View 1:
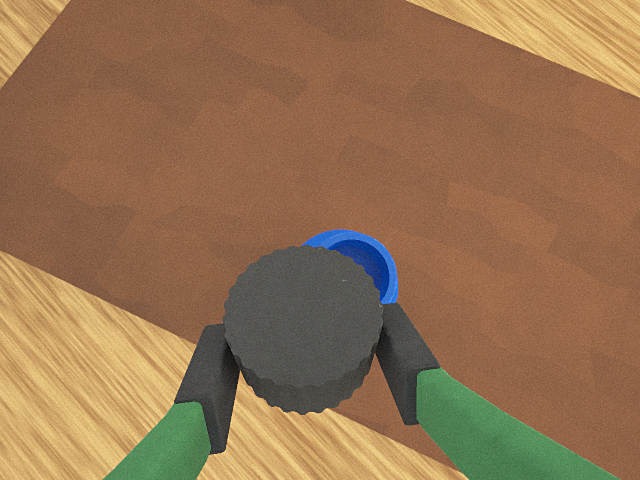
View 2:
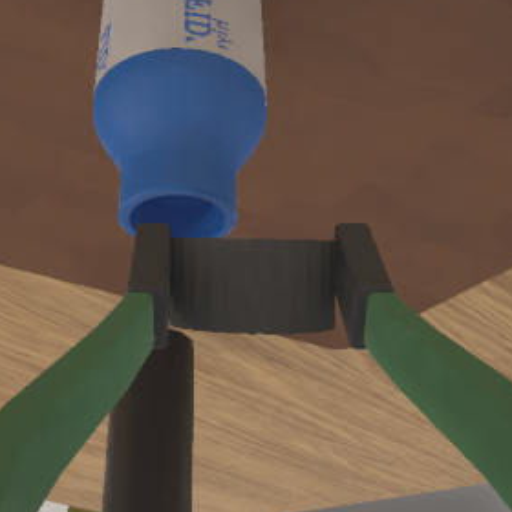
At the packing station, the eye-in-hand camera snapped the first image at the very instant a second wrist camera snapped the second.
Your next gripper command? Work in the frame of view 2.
Tilt the gripped cap's rear end 29 deg towards the camera, pivoting on its leading end. Shift the gripped cap 0.0179 m left and 0.0176 m away from the camera. Then push it straight on.
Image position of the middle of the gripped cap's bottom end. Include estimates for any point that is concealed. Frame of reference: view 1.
(305, 341)
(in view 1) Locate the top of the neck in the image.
(352, 275)
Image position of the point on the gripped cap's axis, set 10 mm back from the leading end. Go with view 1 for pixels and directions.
(304, 323)
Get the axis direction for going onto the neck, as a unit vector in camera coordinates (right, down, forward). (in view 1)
[-0.05, 0.22, 0.97]
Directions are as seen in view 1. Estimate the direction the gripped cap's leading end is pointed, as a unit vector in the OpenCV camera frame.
[0.00, 0.66, 0.75]
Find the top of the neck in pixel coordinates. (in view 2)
(177, 221)
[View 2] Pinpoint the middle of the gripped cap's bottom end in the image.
(252, 239)
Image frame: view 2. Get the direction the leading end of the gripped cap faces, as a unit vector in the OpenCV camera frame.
[0.02, -0.99, 0.10]
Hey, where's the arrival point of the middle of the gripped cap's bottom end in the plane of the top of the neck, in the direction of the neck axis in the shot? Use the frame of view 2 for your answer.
(250, 182)
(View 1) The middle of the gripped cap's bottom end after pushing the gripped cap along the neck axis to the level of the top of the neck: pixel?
(305, 338)
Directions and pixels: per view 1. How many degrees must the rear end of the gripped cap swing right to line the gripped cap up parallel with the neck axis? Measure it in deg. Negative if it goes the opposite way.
+2
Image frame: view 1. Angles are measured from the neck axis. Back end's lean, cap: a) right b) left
b
